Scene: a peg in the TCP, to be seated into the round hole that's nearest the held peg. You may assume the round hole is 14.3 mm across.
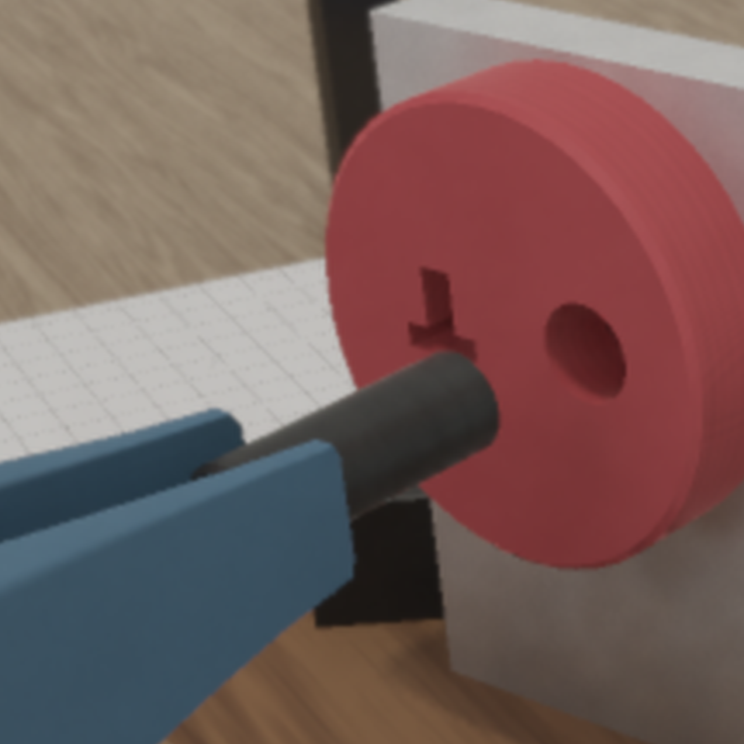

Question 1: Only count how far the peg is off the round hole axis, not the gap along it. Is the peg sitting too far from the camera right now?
No

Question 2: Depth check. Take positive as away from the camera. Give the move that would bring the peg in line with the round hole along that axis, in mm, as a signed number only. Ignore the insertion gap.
+1

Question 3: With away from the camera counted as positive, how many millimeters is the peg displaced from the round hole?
-1 mm

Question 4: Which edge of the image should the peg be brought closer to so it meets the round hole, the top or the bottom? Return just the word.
bottom

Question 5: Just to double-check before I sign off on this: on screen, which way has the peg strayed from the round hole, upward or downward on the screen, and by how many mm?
Upward, 2 mm

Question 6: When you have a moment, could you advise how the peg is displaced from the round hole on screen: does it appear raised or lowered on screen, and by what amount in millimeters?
Raised, 2 mm
